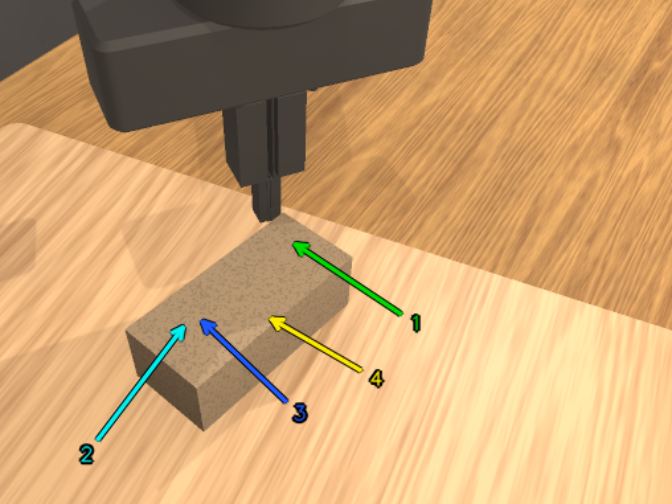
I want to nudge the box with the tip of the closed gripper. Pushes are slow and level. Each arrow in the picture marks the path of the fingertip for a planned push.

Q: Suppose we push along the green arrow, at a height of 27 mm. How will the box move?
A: It slides, and turns counterclockwise by about 30° (seen from above).
